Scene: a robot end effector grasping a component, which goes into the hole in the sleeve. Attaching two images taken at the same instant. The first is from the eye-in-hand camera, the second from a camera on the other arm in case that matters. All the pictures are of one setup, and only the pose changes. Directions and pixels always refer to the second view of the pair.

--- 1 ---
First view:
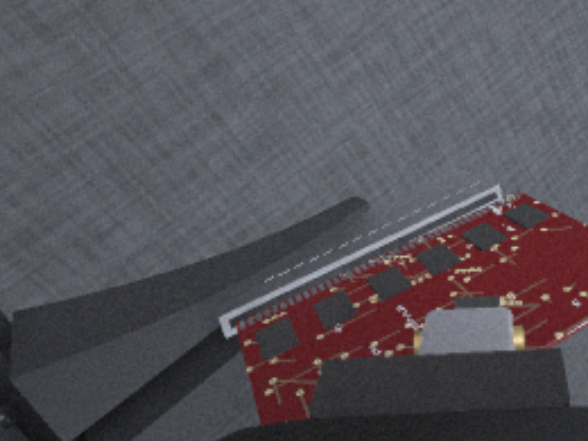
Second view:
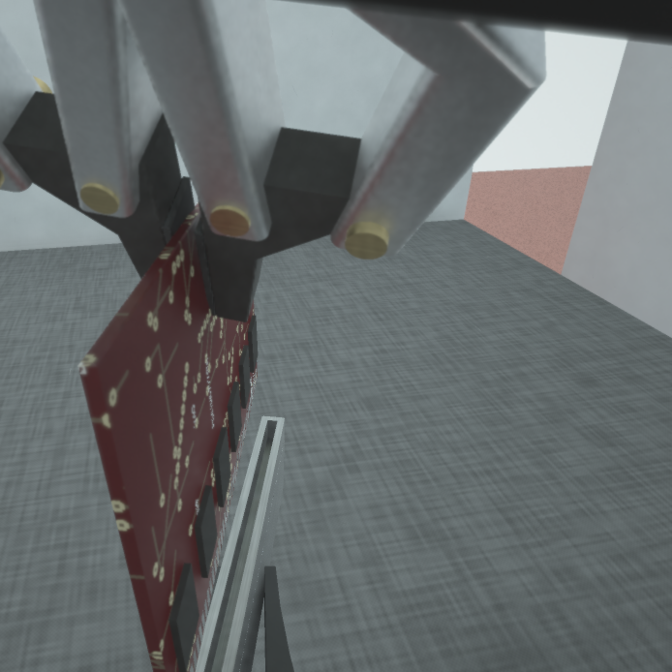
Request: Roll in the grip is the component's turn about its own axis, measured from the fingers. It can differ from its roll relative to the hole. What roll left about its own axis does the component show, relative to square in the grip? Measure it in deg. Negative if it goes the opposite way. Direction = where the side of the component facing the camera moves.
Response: -5

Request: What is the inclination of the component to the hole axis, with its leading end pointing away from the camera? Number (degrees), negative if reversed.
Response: 5
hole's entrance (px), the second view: (245, 535)
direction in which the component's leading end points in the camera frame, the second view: [0.04, 0.87, 0.50]

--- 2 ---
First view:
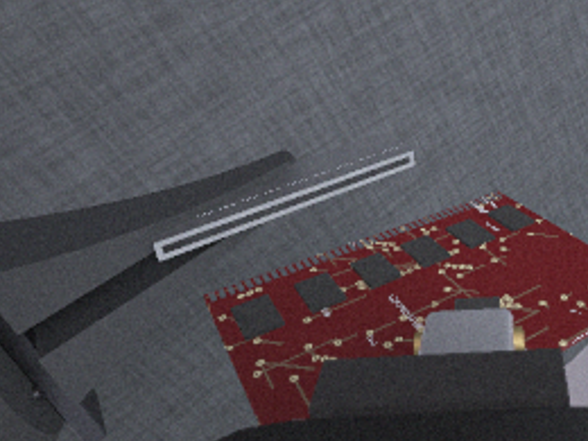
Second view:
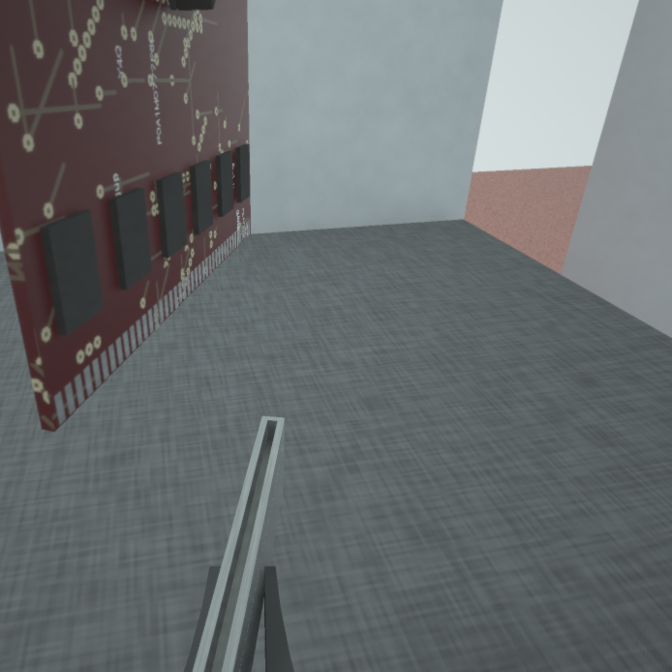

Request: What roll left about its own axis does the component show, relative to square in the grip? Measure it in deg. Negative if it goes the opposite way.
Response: 4

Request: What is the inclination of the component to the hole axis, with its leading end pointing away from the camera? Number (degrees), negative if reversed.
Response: 0
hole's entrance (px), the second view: (245, 535)
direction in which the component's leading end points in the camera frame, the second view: [0.01, 0.91, 0.42]

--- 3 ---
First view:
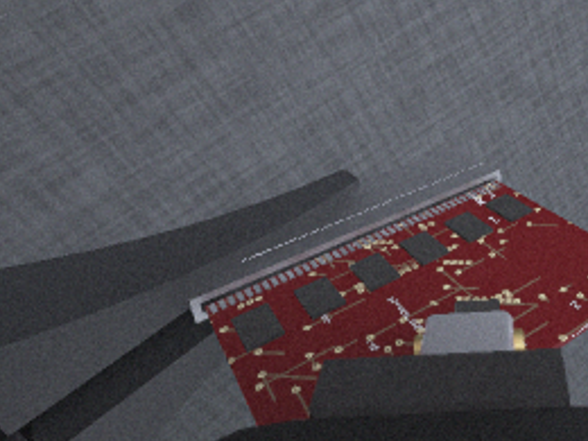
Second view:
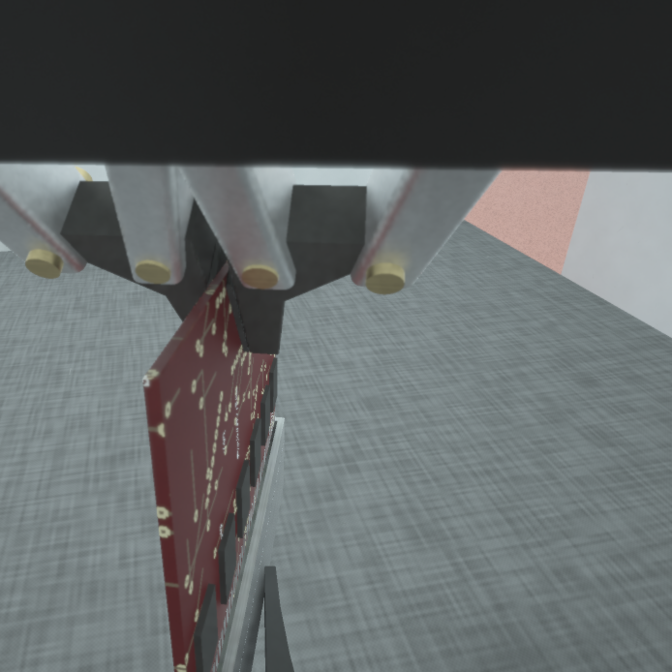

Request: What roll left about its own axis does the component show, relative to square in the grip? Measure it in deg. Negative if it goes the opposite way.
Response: 0

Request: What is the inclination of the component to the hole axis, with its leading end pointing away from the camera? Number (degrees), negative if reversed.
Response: 0
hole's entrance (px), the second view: (245, 535)
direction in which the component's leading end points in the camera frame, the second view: [0.01, 0.91, 0.41]

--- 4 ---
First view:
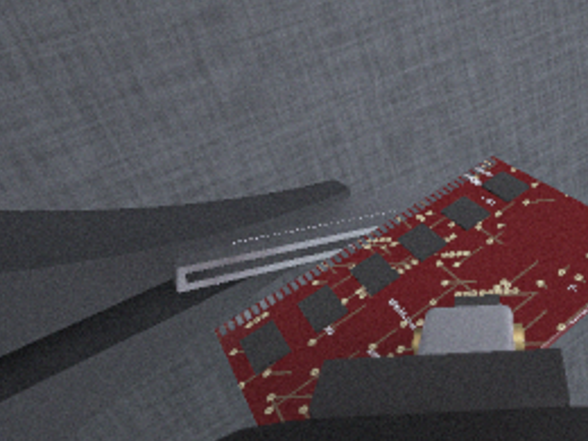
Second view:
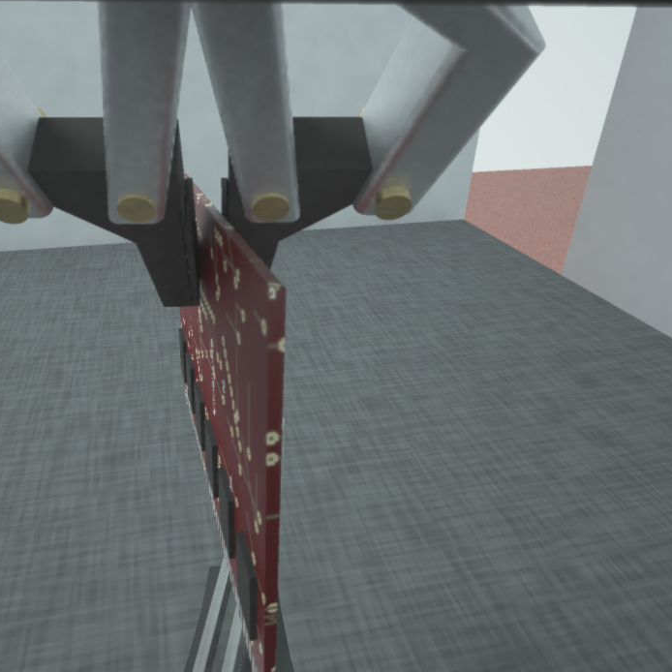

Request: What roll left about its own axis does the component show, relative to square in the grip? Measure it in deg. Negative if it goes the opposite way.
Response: -11

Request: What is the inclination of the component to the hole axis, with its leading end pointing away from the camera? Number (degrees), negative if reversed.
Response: 0
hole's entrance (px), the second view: (245, 535)
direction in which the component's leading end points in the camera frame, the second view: [0.00, 0.91, 0.41]

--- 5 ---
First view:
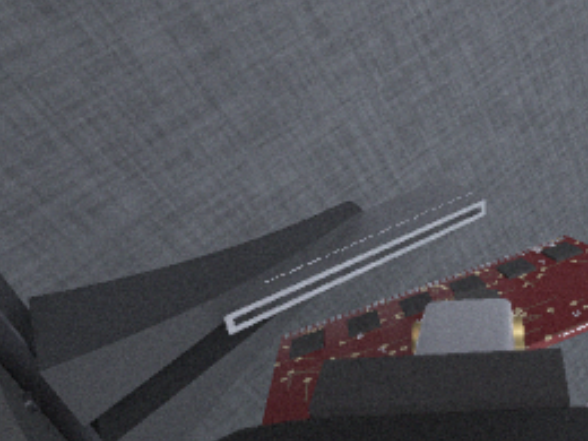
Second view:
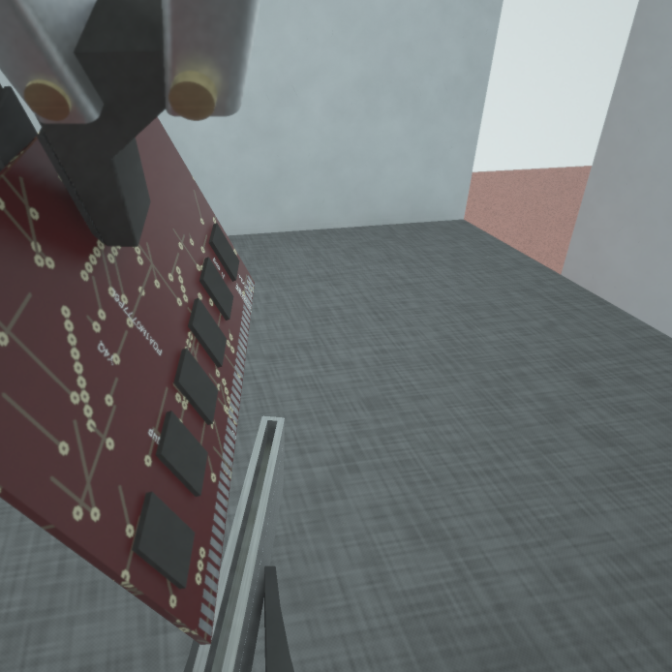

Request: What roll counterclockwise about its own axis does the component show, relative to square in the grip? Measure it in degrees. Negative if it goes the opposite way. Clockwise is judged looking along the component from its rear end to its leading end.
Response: 5

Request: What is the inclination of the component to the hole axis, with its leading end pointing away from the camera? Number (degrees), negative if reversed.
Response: 14
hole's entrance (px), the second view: (245, 535)
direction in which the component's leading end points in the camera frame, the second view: [0.44, 0.69, 0.57]

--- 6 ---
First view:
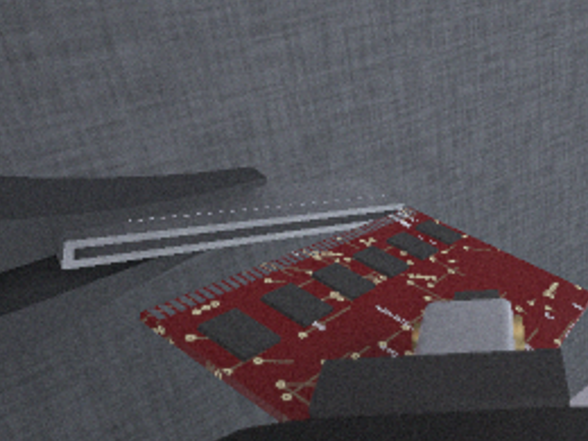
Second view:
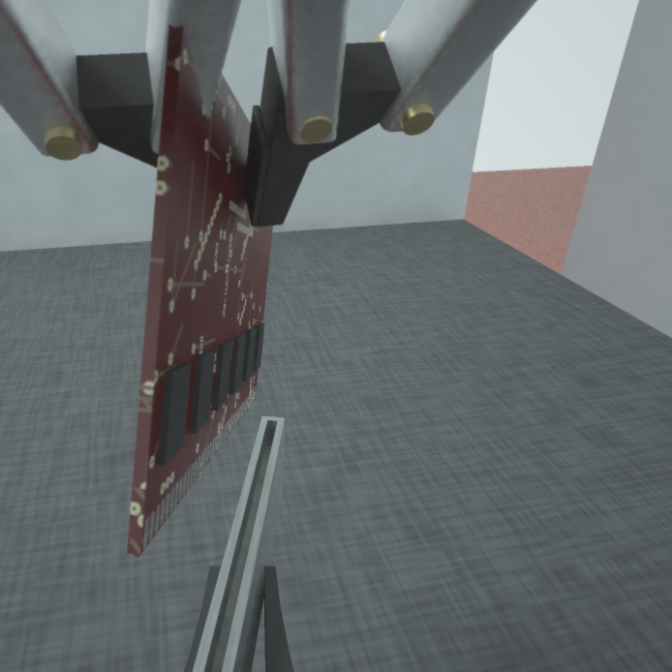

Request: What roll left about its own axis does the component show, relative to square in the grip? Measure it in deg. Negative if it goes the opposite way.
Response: 18

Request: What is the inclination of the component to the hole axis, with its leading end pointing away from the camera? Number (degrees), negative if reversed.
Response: -18
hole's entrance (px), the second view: (245, 535)
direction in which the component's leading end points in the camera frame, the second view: [-0.10, 0.99, 0.10]
